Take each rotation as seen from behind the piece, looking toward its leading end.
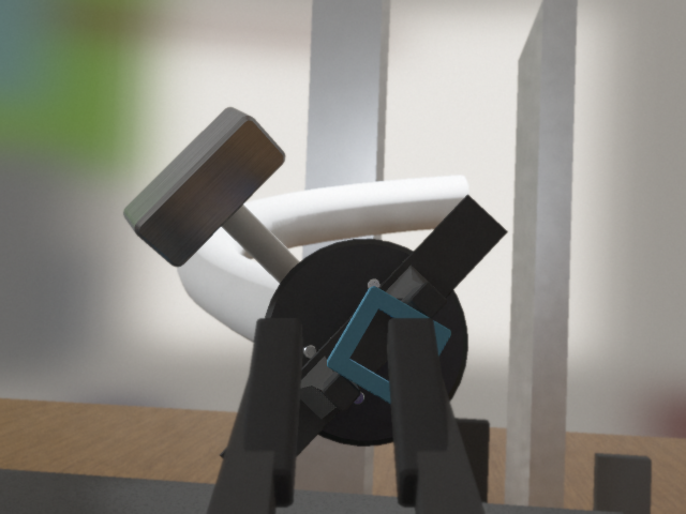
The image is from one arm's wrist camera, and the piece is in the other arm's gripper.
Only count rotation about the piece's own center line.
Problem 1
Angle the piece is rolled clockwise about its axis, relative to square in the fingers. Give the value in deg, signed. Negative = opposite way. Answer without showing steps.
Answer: 13
